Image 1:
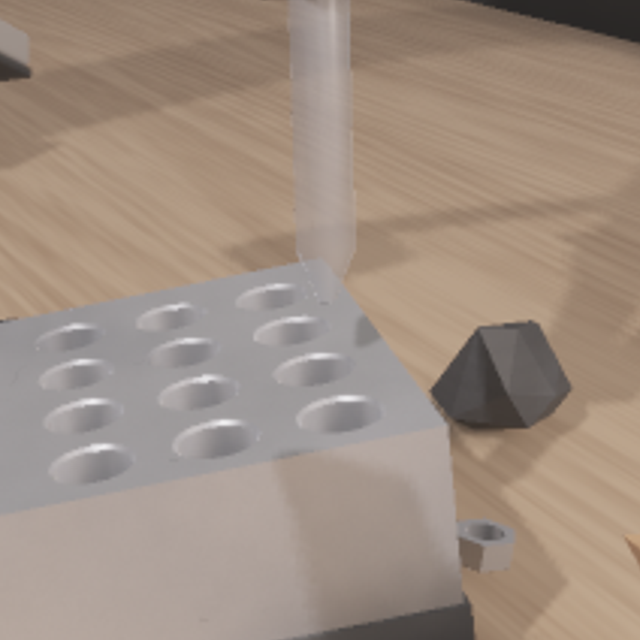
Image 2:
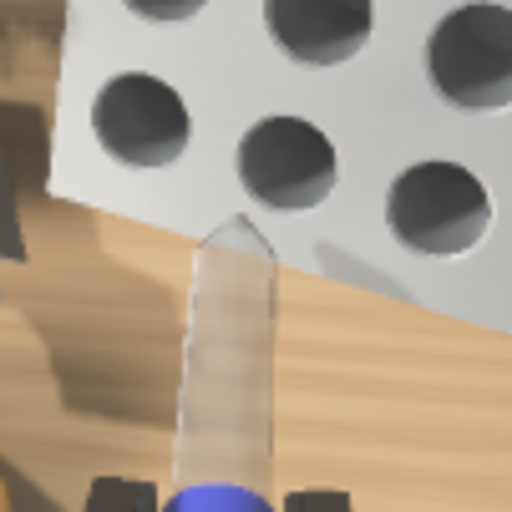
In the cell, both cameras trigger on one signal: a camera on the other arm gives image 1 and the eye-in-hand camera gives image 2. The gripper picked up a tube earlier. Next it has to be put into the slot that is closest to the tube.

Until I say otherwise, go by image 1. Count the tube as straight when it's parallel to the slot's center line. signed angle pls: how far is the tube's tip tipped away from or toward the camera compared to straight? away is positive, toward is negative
-18°

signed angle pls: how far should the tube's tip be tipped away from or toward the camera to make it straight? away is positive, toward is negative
+18°

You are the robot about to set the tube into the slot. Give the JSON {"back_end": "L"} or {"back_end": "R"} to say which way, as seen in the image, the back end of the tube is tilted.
{"back_end": "R"}

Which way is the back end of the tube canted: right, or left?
It's canted right.

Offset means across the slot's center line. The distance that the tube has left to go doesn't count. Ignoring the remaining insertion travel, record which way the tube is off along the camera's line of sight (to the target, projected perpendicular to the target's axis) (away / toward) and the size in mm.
Toward, 2.2 mm

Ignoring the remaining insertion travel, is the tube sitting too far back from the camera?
No.

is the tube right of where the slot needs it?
yes

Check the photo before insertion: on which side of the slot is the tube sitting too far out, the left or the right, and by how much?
The right, 4.0 mm
